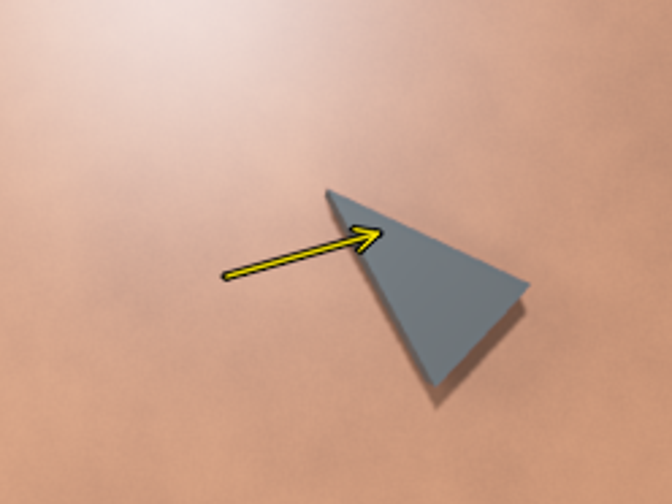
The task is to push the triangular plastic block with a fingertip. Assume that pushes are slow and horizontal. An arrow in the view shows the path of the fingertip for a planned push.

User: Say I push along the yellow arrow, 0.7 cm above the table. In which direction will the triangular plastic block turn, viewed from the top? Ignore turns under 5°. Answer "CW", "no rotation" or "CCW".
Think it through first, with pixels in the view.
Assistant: The push goes from (225, 276) to (377, 233).
In the view, it goes mostly right.
The center of mass is at (426, 287).
The push's line passes above the center of mass.
Pushing right, above the center of mass, turns it clockwise.
Answer: CW
